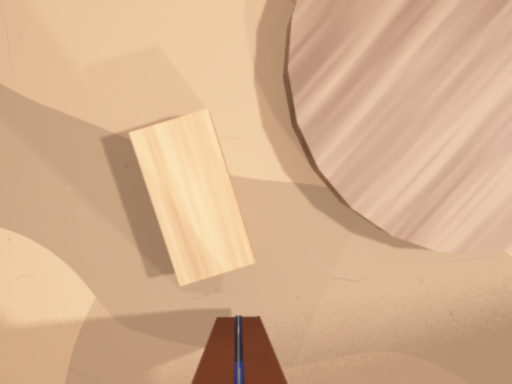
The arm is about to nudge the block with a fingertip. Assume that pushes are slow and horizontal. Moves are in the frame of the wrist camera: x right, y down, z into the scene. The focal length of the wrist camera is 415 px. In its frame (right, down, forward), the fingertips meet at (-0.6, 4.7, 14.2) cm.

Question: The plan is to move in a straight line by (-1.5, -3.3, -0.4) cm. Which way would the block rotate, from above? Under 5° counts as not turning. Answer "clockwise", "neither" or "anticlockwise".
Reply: clockwise

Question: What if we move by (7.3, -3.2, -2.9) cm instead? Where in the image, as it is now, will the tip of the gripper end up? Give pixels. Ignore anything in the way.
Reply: (502, 247)

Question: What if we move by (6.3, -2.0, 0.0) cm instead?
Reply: (423, 272)
